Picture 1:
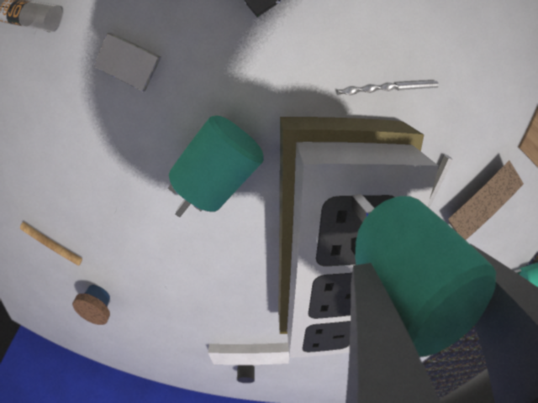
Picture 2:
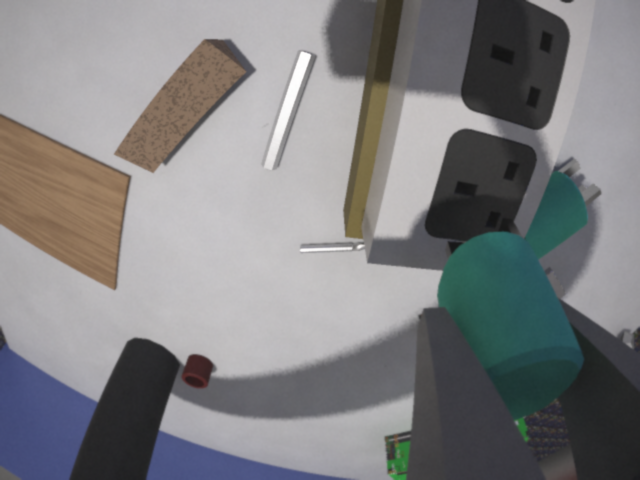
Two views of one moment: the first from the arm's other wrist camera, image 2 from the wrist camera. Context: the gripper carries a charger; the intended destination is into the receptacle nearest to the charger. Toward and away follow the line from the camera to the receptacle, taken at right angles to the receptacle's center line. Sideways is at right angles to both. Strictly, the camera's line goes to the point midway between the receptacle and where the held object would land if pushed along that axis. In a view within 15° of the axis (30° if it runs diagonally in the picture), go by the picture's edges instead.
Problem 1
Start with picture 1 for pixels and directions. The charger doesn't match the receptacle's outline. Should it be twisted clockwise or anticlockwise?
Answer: clockwise
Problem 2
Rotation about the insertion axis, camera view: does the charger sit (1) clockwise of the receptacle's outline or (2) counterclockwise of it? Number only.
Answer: 2
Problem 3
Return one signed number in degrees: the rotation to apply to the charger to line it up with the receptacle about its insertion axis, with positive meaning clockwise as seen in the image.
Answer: 6.8
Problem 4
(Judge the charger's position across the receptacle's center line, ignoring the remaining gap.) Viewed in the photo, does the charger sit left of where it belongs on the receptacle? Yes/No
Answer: No
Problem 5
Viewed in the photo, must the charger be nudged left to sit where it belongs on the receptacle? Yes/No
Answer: Yes
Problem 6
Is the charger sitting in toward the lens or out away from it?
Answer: in
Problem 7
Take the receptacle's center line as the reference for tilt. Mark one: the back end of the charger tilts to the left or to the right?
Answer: right
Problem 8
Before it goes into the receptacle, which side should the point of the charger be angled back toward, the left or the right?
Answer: It should be angled back toward the right.
